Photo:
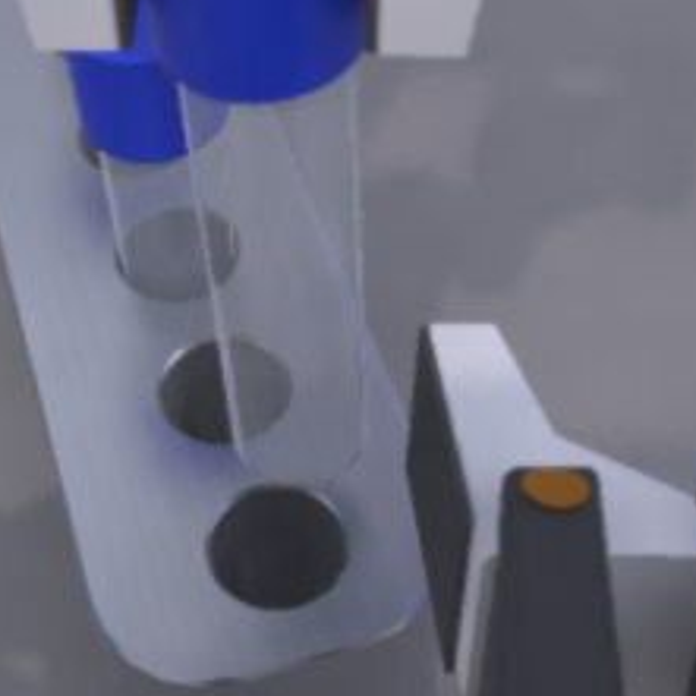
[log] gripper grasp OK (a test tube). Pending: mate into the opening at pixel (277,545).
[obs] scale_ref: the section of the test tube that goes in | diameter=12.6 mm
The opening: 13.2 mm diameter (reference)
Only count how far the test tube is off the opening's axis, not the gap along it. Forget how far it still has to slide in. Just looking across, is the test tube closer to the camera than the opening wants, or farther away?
farther away
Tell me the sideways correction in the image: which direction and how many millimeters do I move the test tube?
Left, 3.1 mm
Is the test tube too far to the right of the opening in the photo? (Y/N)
Y
